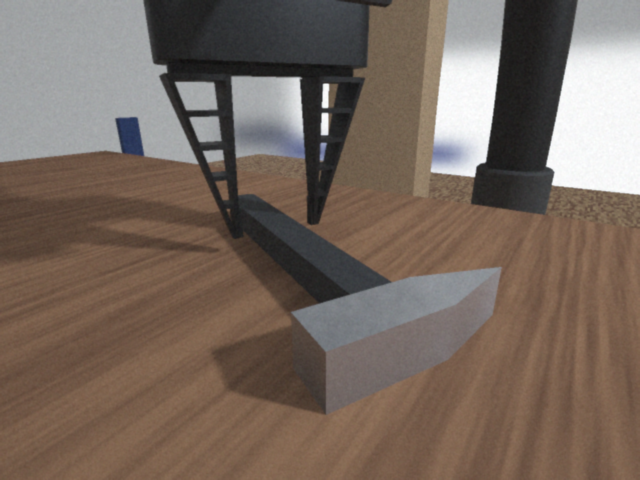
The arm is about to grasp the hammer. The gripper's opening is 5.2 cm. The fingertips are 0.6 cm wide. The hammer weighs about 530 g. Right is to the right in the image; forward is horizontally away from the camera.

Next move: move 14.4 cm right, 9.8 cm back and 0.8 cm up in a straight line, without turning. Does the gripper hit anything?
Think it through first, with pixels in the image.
Path of the gripper's tip: (276, 229) to (558, 283)
Height above the table: 1.3 cm to 2.1 cm
After 3.3 cm, a finger hits the hammer at (275, 234).
Answer: Yes
